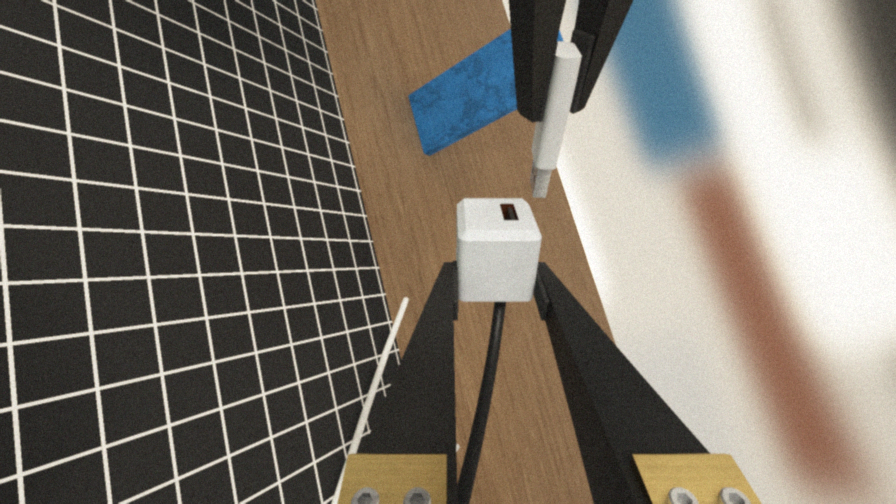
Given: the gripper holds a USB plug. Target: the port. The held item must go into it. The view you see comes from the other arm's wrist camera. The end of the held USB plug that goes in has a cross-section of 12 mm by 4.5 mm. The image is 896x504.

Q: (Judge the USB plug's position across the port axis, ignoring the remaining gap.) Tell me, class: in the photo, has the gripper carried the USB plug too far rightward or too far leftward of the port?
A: It has carried it too far rightward.

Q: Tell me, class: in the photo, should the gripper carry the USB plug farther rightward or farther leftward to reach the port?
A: It should carry it farther leftward.

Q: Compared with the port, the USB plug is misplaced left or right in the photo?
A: Right

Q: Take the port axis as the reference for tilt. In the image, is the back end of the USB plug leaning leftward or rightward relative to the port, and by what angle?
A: Rightward, 3°

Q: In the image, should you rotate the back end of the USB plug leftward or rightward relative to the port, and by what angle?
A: Leftward, 3°

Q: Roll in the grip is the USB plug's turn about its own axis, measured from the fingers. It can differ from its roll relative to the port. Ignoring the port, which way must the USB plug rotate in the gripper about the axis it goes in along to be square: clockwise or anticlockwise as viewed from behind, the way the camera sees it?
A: anticlockwise

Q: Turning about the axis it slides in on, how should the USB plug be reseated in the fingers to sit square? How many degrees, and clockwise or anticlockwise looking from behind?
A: 31 degrees anticlockwise

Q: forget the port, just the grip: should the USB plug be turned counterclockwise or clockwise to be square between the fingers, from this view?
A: counterclockwise

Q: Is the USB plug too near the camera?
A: No

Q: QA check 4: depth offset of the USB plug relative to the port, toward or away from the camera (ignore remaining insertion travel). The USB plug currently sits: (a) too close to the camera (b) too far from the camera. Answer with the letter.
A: b

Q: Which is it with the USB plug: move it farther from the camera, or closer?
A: Move it closer to the camera, 18.6 mm.

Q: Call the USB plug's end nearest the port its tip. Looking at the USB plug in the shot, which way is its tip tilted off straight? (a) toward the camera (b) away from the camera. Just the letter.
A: b

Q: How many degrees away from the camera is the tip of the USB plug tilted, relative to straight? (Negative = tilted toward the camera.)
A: 10°
